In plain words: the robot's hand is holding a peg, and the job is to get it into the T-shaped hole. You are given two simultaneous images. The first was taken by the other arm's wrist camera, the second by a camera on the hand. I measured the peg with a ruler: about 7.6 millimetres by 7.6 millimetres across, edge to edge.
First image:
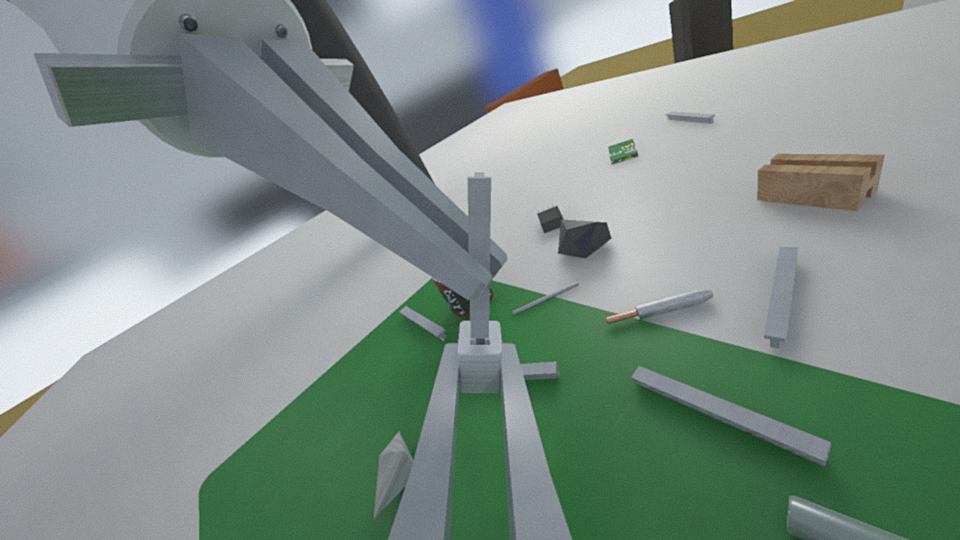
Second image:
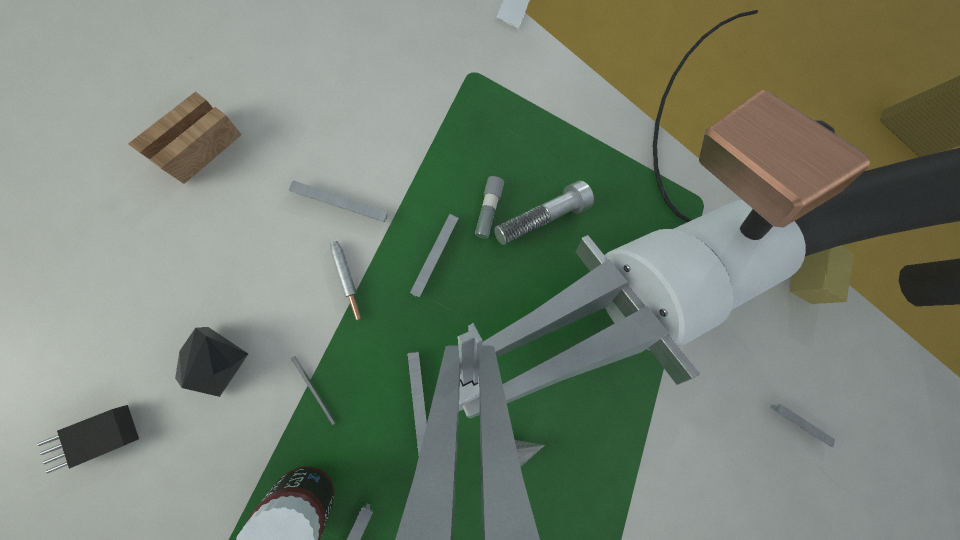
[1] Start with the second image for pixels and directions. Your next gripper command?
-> It's lined up and straight, so guide it straight in.
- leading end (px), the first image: (479, 332)
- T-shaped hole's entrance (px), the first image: (480, 337)
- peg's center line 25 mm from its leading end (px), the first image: (479, 283)
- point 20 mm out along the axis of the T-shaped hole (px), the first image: (480, 300)
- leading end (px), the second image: (468, 378)
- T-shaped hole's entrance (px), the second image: (468, 379)
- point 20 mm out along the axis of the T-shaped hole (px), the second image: (468, 370)
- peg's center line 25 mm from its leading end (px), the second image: (468, 366)
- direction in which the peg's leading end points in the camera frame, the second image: [-0.03, 0.51, 0.86]
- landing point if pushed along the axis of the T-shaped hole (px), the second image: (468, 379)
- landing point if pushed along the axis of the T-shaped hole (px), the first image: (479, 338)
